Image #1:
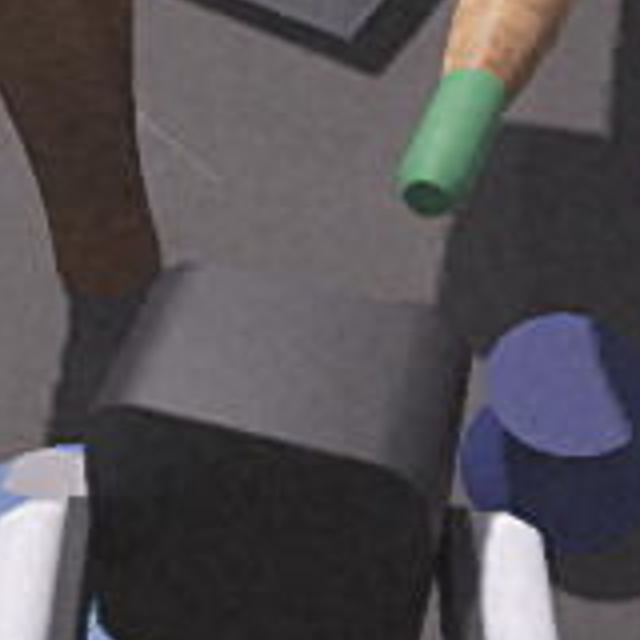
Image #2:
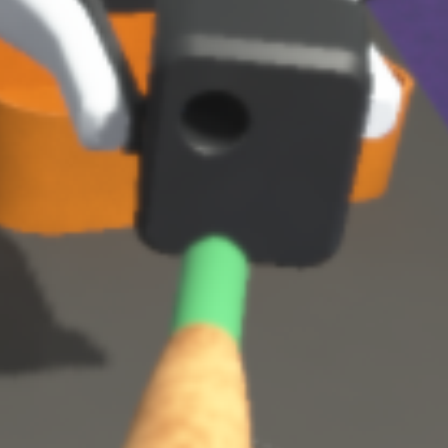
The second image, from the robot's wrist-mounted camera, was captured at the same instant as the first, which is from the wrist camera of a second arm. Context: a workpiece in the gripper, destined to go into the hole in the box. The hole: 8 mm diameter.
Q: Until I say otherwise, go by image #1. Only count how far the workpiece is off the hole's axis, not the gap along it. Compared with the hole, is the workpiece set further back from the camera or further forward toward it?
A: Further back
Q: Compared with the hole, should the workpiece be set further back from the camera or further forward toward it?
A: Further forward
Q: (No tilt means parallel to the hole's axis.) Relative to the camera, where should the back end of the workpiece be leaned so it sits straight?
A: Away from the camera
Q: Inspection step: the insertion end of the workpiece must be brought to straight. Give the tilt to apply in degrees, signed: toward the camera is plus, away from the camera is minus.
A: 2°
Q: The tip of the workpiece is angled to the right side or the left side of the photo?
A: It is angled to the left side.
